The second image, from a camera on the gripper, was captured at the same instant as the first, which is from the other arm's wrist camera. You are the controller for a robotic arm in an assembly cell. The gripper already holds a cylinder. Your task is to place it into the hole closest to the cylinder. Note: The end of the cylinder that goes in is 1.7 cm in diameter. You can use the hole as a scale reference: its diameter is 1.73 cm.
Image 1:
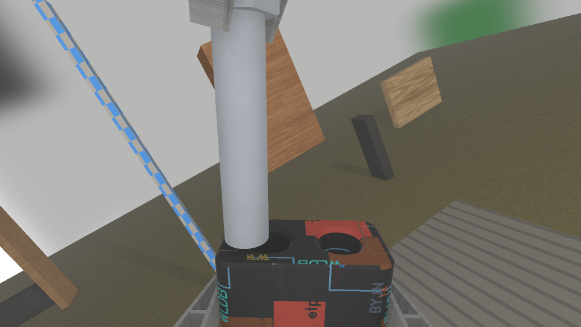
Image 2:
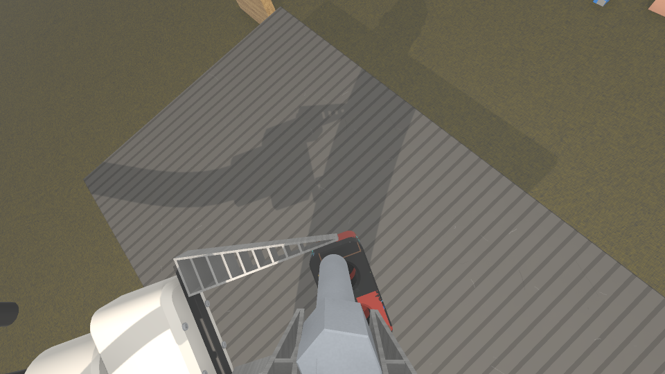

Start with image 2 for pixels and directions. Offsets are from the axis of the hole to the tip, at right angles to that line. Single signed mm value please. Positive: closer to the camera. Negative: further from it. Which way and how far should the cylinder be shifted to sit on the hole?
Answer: -7

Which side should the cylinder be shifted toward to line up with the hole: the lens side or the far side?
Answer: the far side

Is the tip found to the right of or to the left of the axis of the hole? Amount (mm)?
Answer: left, 5 mm
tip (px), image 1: (247, 236)
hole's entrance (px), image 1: (269, 238)
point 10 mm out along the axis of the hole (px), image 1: (268, 215)
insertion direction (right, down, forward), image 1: [0.00, 0.96, 0.29]
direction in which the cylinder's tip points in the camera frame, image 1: [0.00, 0.96, 0.29]
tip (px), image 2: (333, 268)
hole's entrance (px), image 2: (343, 277)
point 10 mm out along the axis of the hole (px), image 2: (344, 282)
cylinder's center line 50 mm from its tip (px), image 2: (335, 300)
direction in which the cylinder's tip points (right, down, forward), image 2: [0.00, -0.05, 1.00]
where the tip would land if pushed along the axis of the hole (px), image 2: (333, 266)
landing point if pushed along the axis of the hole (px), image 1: (247, 242)

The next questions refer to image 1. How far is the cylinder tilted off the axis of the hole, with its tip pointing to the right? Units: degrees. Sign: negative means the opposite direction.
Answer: 0
